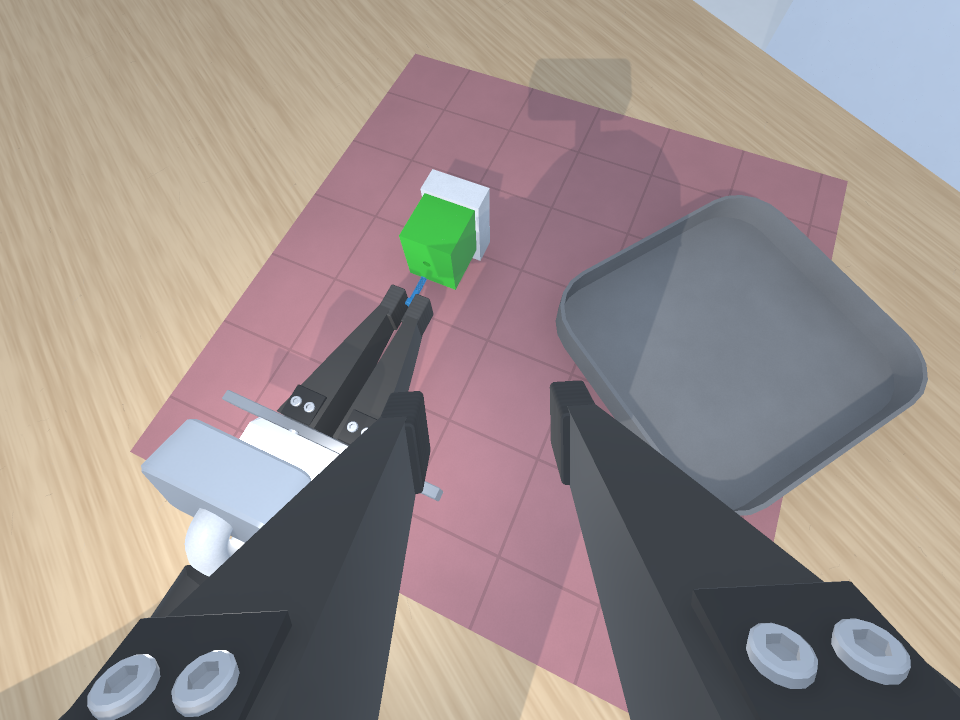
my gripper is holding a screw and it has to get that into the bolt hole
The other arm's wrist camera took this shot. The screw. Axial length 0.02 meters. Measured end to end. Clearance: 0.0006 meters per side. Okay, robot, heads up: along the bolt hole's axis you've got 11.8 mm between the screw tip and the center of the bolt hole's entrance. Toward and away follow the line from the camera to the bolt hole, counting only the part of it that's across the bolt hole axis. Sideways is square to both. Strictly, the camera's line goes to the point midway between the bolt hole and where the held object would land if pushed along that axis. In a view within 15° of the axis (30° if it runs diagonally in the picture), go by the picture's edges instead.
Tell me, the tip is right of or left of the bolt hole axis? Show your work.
Tip at [424, 278], bolt hole at [426, 264]
Gap along the axis ≈ 11.8 mm
Pushed straight in, it lands at [432, 263]
Its miss has a component of 4.5 px right
Scale that way ≈ 1.62 px/mm
Offset = 4.5 / 1.62 = 2.8 mm
So: right
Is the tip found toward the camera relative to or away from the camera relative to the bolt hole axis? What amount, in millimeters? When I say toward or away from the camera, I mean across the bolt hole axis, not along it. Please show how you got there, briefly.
Tip at [424, 278], bolt hole at [426, 264]
Gap along the axis ≈ 11.8 mm
Pushed straight in, it lands at [432, 263]
Its miss has a component of 3.7 px toward the camera
Scale that way ≈ 0.71 px/mm
Offset = 3.7 / 0.71 = 5.2 mm
So: 5.2 mm toward
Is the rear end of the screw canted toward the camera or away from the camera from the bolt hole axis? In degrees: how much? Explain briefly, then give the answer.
Tip at [424, 278]
10 mm back along its center line: [416, 291]
If it were straight, that would be at [416, 291]
The difference has a component of 0.2 px away from the camera
At about 0.63 px/mm, that's 0.2 / 0.63 = 0.3 mm
Its rear end leans asin(0.3 / 10) = 2° that way, so its tip points toward the camera
So: 2° away
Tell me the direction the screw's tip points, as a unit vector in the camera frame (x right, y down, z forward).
[0.40, -0.87, 0.28]
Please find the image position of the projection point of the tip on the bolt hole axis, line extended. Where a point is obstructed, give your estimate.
[418, 278]
